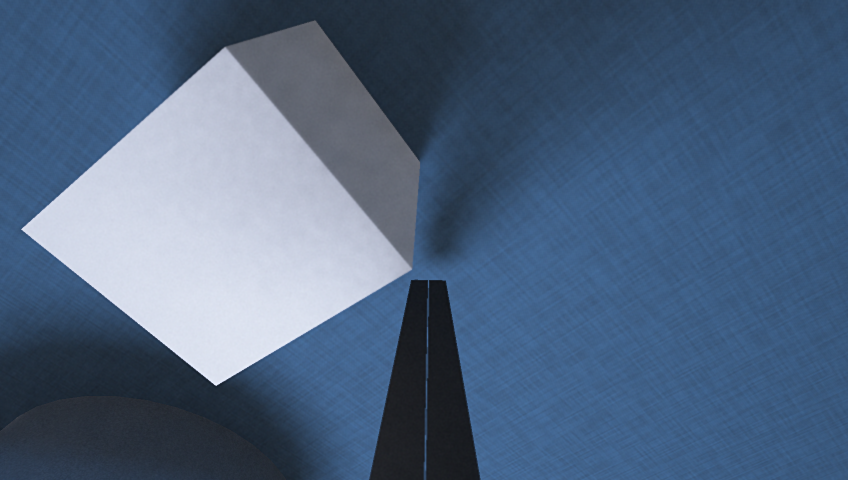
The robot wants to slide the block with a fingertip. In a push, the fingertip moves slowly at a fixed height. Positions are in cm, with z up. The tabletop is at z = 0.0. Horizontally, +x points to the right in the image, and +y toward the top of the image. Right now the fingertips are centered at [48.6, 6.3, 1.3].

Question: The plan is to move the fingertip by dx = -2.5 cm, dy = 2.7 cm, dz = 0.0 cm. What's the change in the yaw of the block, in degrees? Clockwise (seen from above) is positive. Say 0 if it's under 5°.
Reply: 0

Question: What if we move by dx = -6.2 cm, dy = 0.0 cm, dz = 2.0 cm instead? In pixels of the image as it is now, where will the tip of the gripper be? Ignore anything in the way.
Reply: [133, 348]
